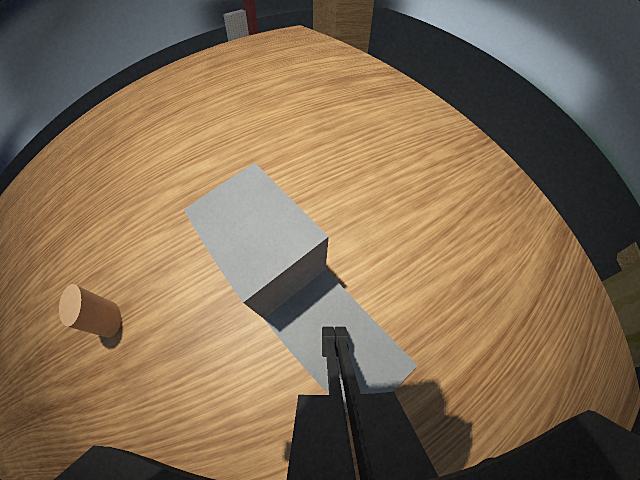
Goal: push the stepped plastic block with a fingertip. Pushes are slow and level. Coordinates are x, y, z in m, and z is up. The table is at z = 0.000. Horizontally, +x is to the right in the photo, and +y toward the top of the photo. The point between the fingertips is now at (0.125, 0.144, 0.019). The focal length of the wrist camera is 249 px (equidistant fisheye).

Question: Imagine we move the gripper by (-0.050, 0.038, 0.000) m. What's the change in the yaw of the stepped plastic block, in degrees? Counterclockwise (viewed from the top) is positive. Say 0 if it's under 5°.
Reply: -11
